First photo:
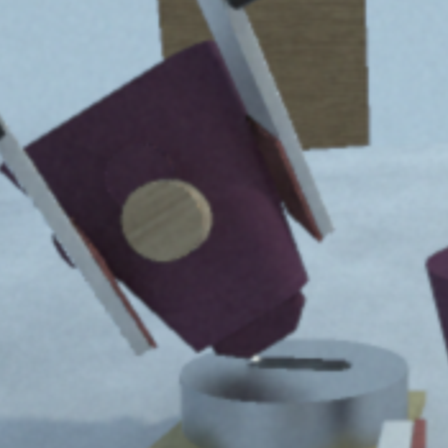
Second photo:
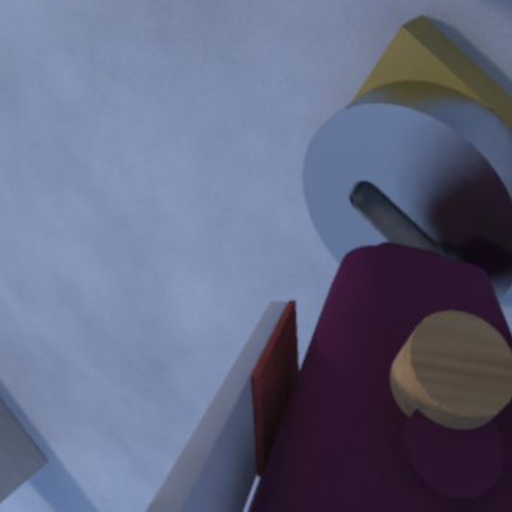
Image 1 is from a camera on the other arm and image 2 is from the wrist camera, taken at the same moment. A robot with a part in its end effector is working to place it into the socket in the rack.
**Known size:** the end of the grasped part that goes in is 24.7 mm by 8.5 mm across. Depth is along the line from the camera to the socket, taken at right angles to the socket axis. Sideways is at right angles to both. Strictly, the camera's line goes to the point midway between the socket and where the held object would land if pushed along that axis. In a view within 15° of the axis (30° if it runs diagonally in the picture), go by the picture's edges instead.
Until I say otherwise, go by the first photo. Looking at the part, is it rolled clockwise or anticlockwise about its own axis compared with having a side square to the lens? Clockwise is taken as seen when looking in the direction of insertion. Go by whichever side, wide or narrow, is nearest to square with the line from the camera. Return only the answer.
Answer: clockwise

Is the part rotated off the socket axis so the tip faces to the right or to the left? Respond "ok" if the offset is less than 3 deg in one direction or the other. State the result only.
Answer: right

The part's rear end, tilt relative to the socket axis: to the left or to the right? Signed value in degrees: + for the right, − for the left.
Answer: -31.1

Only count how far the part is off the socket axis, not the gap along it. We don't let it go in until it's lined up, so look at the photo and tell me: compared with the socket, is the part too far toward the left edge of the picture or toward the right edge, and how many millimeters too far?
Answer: Toward the left edge, 6 mm

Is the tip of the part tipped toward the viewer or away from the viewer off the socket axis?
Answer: toward

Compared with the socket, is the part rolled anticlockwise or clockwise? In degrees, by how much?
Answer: anticlockwise, 11.5 deg

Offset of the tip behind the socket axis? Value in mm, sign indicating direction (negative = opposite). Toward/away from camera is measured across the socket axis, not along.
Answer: 0

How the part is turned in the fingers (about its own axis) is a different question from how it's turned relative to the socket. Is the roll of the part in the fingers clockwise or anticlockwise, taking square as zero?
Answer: clockwise
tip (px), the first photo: (273, 344)
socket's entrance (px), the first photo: (299, 363)
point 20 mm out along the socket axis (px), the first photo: (297, 281)
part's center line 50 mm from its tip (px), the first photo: (153, 162)
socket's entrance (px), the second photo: (396, 227)
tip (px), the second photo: (408, 252)
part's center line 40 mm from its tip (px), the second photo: (409, 444)
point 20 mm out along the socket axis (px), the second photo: (345, 280)
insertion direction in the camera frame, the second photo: [0.49, -0.50, 0.72]
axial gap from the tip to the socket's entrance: 5 mm
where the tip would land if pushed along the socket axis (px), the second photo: (420, 239)
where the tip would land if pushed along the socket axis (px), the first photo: (273, 365)
